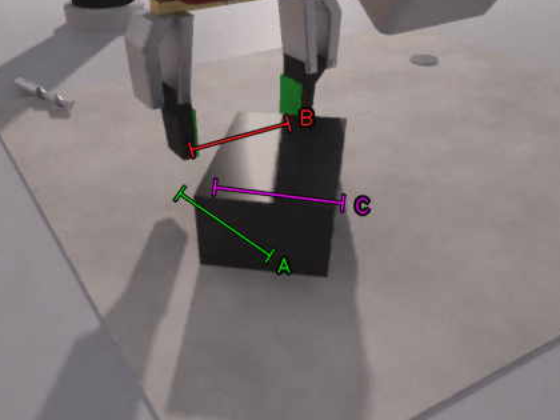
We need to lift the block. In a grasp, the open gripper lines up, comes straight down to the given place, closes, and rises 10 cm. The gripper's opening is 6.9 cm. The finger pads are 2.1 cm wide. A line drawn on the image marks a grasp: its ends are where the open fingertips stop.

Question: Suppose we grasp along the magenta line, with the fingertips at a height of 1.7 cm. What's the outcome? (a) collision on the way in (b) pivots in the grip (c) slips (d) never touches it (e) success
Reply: e
